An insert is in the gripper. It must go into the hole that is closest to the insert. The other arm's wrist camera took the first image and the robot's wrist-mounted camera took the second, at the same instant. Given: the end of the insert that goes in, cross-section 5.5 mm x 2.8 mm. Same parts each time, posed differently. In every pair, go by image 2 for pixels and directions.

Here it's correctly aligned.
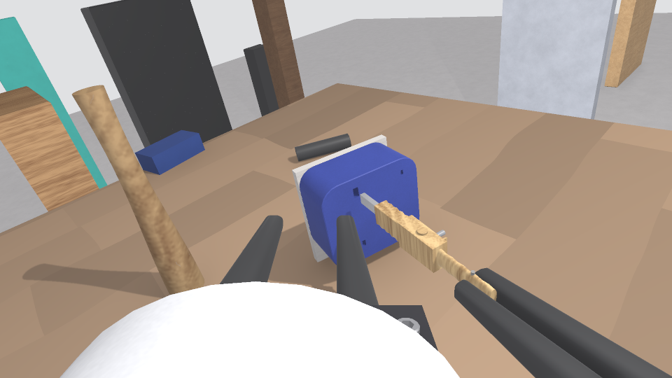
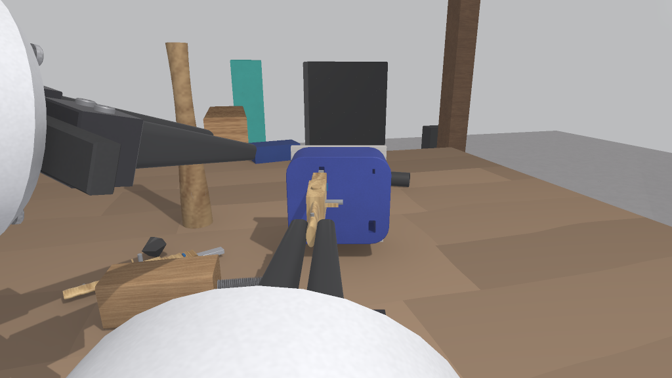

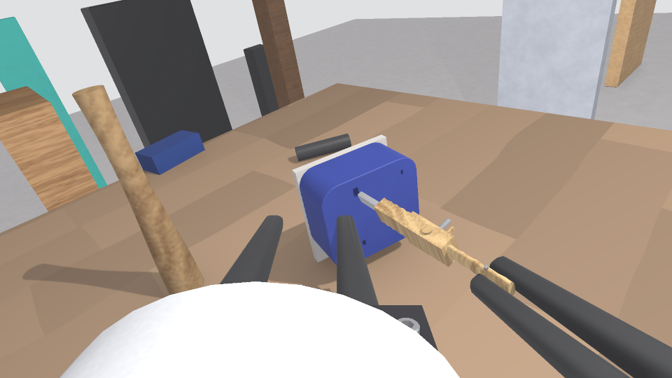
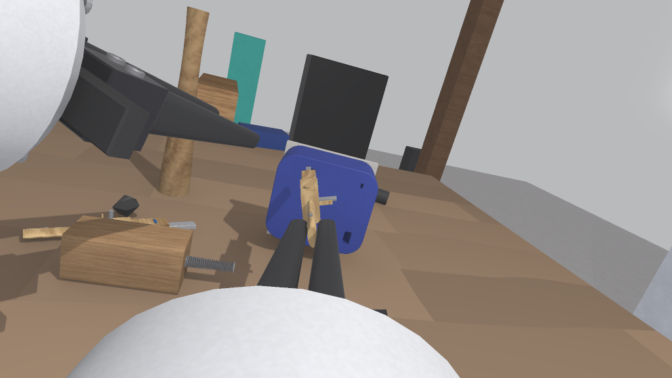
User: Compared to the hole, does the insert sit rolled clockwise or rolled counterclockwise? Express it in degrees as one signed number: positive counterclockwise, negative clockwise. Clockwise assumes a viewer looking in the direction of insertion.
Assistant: 18
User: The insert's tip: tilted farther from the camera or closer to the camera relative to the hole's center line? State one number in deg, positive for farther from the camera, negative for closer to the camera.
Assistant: 0
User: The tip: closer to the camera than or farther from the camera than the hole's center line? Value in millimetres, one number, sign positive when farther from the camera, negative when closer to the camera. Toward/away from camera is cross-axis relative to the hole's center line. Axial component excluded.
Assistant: -3.3
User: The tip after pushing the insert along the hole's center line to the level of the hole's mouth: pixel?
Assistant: [310, 167]

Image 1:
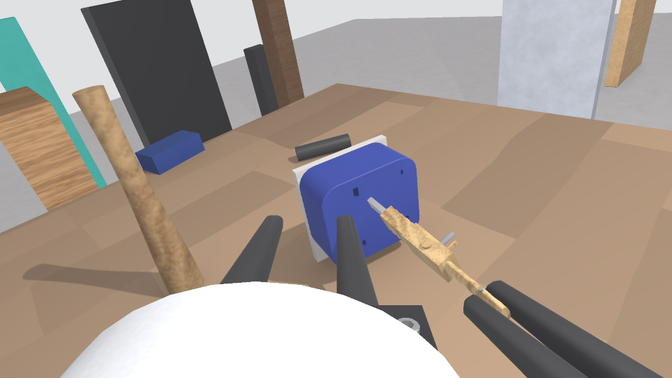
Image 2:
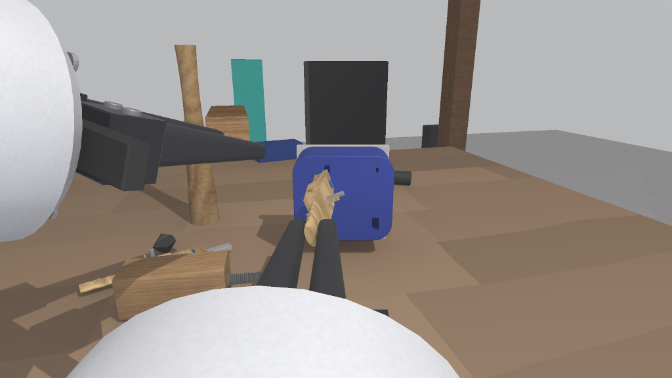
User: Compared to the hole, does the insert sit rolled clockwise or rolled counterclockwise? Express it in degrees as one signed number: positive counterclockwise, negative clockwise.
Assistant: 22
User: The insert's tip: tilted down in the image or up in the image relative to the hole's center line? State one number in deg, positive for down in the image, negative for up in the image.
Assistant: 0
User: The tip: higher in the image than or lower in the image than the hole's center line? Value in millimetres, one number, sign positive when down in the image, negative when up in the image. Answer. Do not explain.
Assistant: -1.3
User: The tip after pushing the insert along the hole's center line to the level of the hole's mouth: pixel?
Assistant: [327, 167]

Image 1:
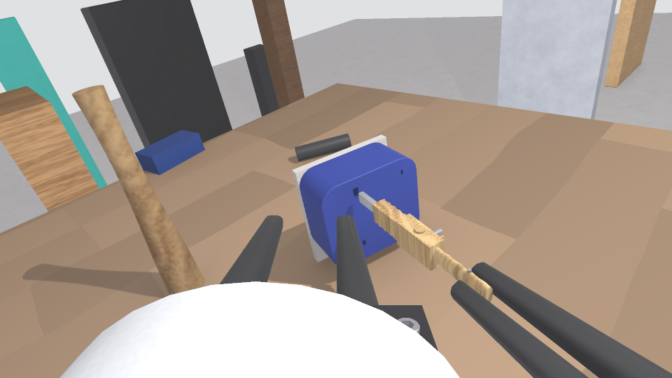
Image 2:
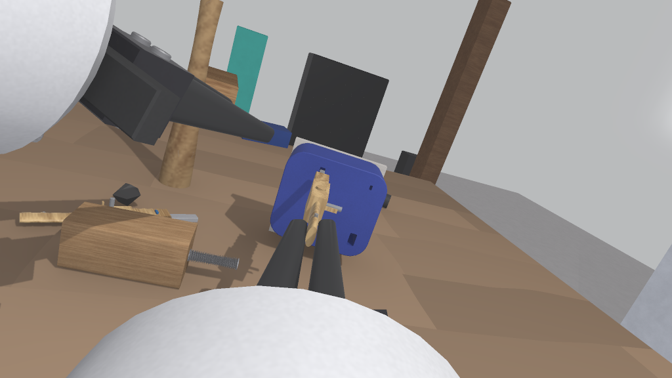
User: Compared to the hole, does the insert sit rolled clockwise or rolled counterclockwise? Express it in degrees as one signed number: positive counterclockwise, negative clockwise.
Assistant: 0
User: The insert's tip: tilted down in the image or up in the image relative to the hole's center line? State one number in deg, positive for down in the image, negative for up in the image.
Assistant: 0
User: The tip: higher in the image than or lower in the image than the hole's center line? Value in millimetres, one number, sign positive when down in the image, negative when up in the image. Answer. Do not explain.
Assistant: -0.1
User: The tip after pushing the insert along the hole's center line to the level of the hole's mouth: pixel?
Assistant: [321, 172]

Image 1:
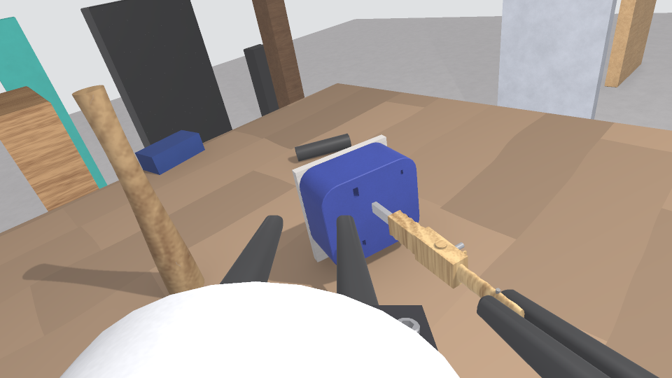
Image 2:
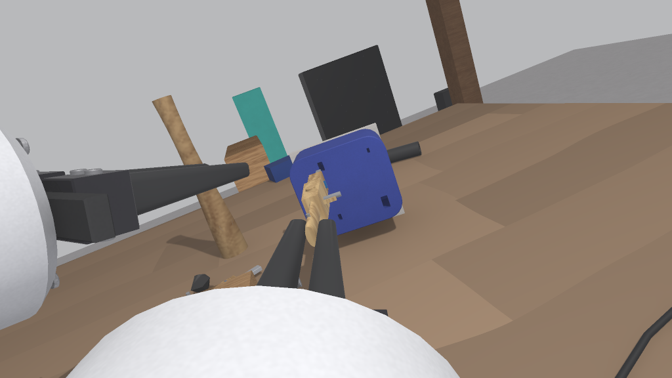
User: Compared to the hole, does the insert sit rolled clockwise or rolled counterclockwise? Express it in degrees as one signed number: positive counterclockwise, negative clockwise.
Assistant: 0
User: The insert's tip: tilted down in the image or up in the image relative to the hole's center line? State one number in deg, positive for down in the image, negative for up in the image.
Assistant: 0
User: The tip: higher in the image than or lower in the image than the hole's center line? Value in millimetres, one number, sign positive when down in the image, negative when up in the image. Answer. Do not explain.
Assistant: 0.0
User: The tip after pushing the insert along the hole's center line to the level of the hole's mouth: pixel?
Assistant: [321, 166]
